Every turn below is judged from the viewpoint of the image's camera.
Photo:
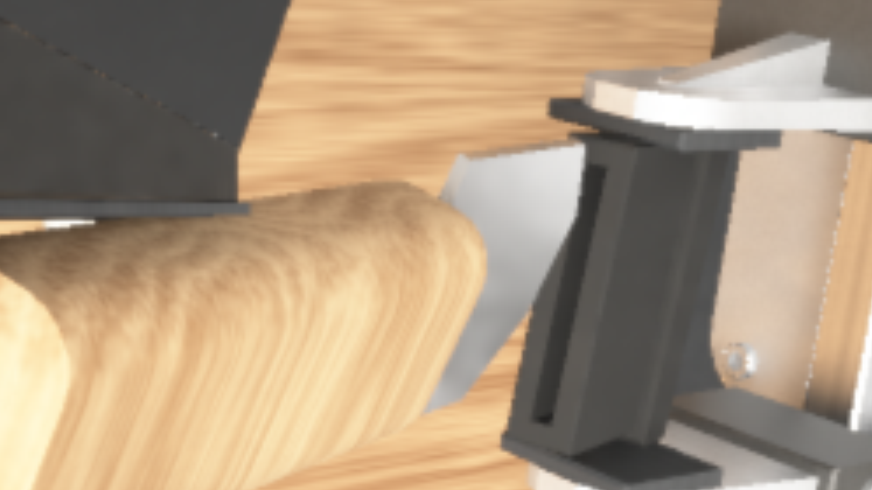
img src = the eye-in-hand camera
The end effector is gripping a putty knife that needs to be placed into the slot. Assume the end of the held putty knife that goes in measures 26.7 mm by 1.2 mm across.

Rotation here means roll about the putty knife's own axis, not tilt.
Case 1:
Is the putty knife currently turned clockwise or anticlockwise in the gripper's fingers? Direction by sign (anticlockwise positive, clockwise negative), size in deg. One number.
-30
